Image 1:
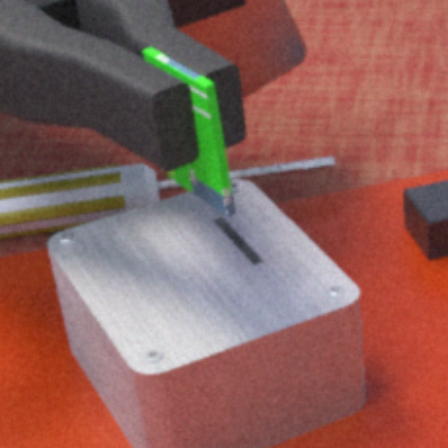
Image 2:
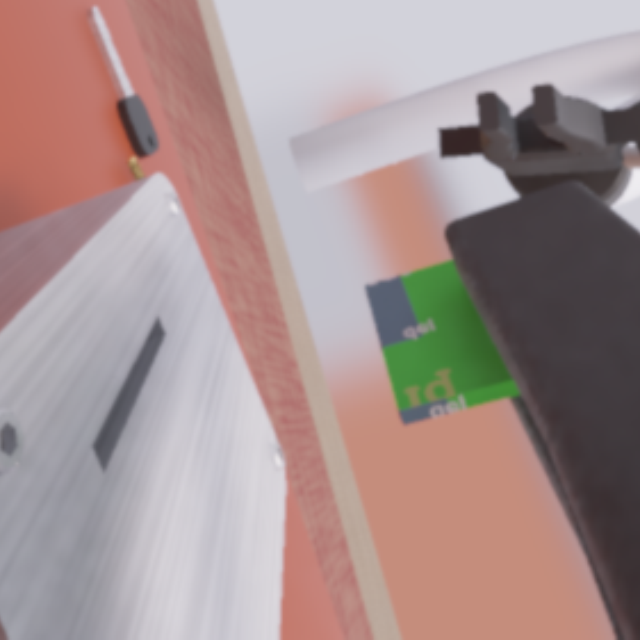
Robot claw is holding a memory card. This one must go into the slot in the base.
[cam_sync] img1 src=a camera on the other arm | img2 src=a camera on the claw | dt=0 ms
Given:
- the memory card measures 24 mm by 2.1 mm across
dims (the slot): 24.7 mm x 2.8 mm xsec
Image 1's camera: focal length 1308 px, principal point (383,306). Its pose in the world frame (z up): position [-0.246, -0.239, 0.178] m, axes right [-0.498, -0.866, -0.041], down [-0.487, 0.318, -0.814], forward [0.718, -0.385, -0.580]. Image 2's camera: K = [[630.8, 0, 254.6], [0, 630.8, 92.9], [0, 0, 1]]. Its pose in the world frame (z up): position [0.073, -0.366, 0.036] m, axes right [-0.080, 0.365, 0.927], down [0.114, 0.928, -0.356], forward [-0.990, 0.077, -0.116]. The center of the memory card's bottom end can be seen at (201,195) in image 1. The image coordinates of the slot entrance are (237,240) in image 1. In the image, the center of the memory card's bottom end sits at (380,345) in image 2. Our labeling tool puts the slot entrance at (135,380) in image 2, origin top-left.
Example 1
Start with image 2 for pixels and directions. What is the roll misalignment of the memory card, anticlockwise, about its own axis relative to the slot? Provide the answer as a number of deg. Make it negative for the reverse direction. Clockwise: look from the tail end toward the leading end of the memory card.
10
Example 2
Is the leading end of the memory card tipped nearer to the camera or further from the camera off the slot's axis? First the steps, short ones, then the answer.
If it were straight, the memory card would be seen about 86° from end-on
It's seen about 88° from end-on
Its tail end leans 88 - 86 = 2° further from the camera, so its leading end points nearer to the camera
Answer: nearer
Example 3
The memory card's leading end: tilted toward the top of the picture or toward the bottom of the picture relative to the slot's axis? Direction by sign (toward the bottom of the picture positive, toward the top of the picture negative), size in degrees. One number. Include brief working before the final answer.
Leading end at (380,345)
10 mm back along its center line: (457,323)
If it were straight, that would be at (456,320)
The difference has a component of 3.2 px toward the bottom of the picture
At about 8.78 px/mm, that's 3.2 / 8.78 = 0.4 mm
Its tail end leans asin(0.4 / 10) = 2° that way, so its leading end points toward the top of the picture
Answer: -2
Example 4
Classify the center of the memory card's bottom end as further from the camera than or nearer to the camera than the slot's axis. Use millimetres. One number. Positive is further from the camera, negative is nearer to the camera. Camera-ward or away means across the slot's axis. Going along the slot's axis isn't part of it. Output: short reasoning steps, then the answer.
Image 2: leading end at (380,345), slot at (135,380)
Image 1: leading end at (201,195), slot at (237,240)
Let g be the gap along the axis, d the offset away from image 2's camera, and s the offset downward in image 2
s ≈ 4.7 mm
In image 2 it looks 30.0 mm out along the axis: 0.91 g + 0.41 d - 0.01 s = 30.0
In image 1 it looks 10.9 mm out along the axis: 0.85 g - 0.53 d + 0.06 s = 10.9
Solving: g = 24.4 mm, d = 19.1 mm
Answer: 19.1
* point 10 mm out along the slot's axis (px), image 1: (233,205)
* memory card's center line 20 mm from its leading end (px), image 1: (186,116)
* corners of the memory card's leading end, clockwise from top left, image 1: (168,177), (176,174), (236,213), (228,217)
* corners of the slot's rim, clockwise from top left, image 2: (158,314), (166,334), (104,474), (91,446)
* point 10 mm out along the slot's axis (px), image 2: (222,351)
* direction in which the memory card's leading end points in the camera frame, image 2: [-0.94, 0.31, 0.10]
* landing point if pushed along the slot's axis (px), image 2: (203,403)
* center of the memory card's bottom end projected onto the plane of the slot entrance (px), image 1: (214,285)
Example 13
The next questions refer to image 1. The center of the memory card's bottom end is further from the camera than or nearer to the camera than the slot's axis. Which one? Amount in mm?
nearer, 18.4 mm
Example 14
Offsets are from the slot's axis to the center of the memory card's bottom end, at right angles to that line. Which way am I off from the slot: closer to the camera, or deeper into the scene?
Closer to the camera.
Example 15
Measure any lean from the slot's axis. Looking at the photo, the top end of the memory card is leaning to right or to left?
left
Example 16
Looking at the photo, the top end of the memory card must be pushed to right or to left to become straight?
right
